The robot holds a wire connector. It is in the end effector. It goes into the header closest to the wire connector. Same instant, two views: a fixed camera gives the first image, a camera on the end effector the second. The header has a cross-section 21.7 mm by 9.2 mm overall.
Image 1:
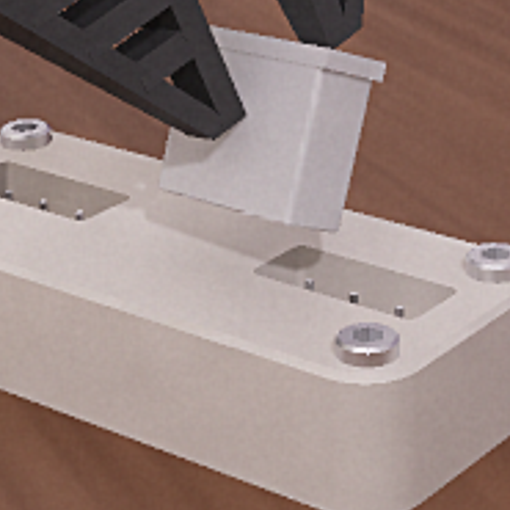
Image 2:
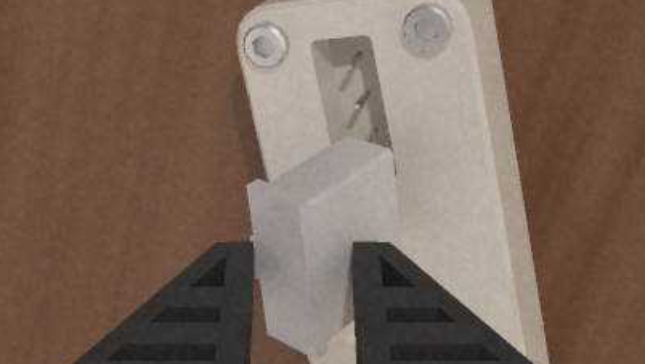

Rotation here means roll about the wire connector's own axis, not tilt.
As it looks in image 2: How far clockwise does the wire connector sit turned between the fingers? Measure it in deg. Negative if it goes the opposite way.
-8
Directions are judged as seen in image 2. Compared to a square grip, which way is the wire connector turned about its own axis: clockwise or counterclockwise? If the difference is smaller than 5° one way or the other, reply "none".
Counterclockwise
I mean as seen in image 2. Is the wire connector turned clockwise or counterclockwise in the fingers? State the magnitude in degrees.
8° counterclockwise
